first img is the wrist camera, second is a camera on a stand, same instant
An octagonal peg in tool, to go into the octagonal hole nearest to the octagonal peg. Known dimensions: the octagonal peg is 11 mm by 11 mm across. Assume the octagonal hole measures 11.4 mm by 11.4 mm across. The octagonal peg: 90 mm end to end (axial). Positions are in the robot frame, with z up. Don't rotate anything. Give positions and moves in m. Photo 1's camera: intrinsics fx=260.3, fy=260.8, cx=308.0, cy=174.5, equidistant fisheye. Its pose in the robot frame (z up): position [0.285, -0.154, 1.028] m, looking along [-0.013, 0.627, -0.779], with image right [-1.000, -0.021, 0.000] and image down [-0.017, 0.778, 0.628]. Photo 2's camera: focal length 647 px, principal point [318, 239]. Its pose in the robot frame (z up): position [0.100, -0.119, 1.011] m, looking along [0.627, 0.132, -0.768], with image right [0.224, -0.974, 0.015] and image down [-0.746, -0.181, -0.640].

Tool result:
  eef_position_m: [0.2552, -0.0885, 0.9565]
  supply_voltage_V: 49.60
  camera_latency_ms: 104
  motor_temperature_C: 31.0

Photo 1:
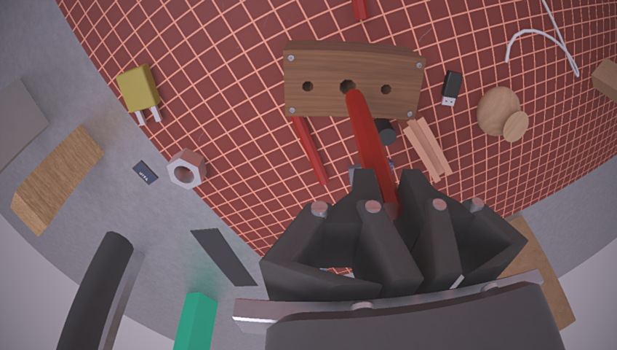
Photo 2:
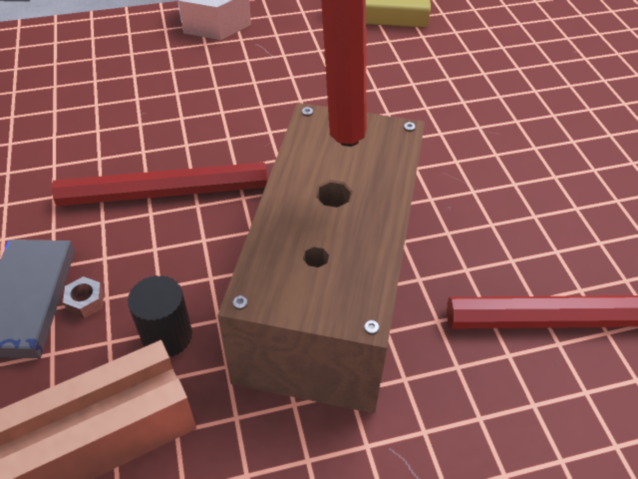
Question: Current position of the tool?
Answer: [0.2552, -0.0885, 0.9565]
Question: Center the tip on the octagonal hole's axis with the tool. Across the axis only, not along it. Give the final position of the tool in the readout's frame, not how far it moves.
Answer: [0.2550, -0.0848, 0.9565]
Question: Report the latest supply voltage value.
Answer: 49.60 V
